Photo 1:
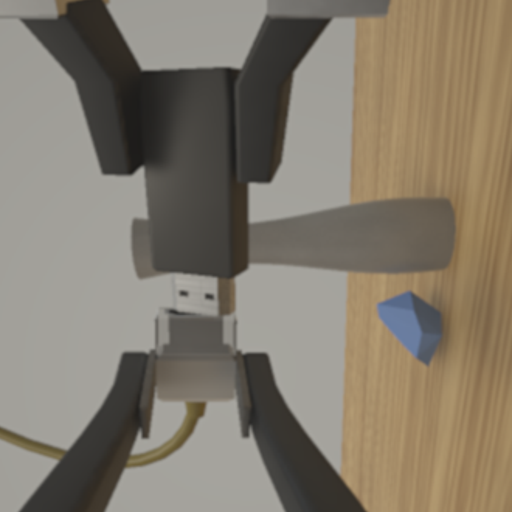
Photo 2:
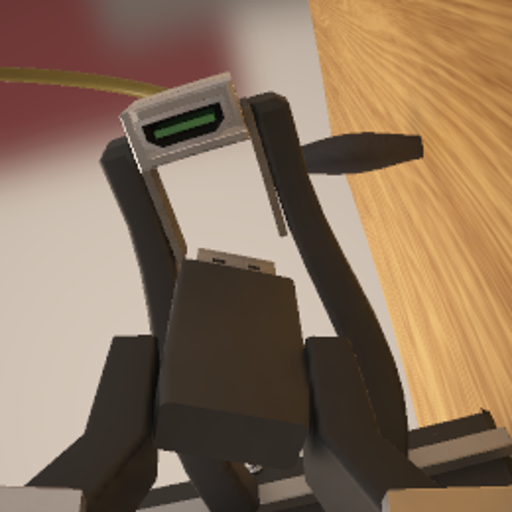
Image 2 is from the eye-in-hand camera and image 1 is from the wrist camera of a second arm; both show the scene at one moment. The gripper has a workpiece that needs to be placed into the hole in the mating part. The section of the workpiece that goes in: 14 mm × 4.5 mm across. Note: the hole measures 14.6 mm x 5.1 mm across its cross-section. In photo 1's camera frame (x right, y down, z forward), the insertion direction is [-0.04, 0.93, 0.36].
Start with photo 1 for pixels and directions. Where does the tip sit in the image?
(202, 311)
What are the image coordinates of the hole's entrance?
(196, 312)
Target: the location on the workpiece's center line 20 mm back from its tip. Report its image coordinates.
(198, 216)
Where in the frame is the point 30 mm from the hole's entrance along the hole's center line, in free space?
(196, 194)
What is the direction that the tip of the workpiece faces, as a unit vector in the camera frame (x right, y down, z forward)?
[0.01, 0.91, 0.42]
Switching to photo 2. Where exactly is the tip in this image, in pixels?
(234, 264)
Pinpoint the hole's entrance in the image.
(184, 126)
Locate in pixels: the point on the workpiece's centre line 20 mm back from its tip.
(233, 322)
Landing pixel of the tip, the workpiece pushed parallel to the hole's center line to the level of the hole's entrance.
(233, 250)
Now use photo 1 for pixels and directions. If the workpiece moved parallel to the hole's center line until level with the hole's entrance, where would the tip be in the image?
(202, 342)
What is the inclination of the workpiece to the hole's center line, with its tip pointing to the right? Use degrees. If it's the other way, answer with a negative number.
2.8
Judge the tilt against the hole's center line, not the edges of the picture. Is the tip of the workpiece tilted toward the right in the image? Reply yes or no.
yes
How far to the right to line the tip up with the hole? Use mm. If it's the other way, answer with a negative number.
-1.4
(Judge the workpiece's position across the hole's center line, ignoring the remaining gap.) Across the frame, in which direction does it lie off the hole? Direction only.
right
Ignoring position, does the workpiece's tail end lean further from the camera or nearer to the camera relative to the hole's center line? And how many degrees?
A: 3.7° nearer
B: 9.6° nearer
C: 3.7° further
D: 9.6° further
A
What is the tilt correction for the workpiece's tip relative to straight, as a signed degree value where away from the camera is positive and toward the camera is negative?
-3.7°
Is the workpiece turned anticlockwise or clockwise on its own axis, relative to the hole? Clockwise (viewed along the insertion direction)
Clockwise
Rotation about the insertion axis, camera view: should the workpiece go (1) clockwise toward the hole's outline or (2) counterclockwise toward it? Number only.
2
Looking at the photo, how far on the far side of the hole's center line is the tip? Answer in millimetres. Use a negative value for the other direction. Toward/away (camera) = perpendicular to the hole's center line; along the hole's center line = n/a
-25.9
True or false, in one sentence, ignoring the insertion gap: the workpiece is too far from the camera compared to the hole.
False, it is not too far from the camera.
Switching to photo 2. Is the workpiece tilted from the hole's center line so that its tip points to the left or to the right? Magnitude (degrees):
1.3° right
